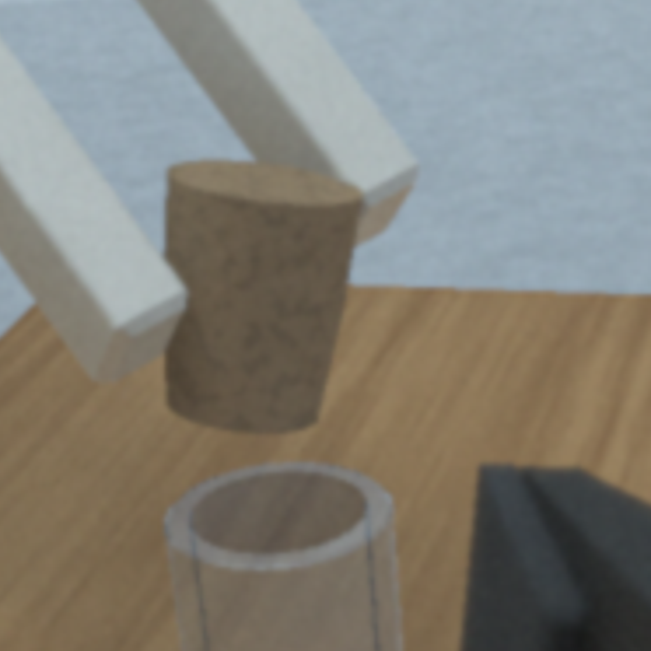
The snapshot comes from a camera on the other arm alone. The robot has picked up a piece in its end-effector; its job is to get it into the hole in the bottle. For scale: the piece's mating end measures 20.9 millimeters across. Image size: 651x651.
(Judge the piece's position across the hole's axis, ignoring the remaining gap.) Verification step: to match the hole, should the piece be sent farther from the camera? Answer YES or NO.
NO
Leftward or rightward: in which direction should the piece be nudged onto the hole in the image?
Rightward
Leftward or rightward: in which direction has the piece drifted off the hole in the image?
Leftward
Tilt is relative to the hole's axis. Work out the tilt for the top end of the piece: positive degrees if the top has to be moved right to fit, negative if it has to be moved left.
-11°
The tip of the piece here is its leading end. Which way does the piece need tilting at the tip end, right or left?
Right
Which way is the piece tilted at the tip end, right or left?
Left
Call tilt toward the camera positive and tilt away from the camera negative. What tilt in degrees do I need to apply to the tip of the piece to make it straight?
-7°
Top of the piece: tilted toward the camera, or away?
Away
